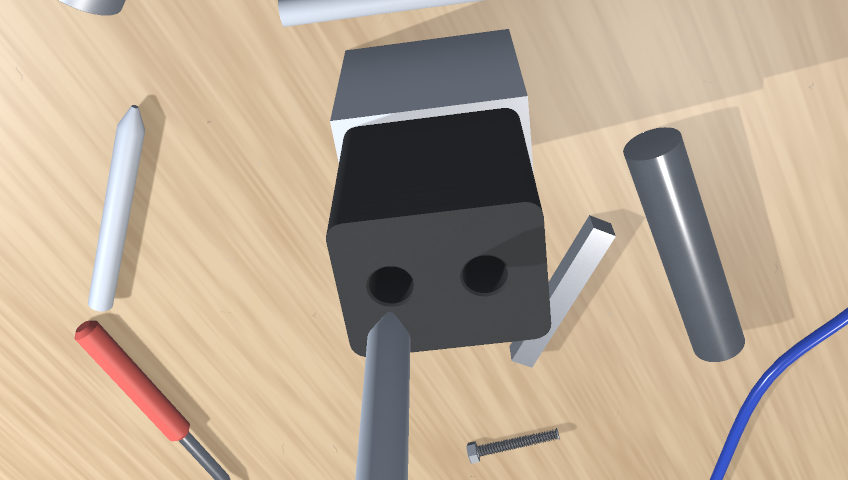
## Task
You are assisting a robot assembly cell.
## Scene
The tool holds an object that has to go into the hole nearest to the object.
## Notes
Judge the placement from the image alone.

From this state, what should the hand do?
It's lined up and straight, so slide it straight in.
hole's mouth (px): (391, 286)
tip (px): (390, 316)
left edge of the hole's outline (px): (368, 285)
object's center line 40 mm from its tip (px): (382, 456)
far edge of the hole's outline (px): (390, 304)
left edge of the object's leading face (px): (384, 315)
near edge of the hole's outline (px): (392, 267)
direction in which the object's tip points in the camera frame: [0.00, -0.53, 0.85]

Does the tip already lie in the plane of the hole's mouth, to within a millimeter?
no
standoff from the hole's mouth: 11.2 mm
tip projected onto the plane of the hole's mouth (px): (391, 286)
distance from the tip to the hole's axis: 0.1 mm
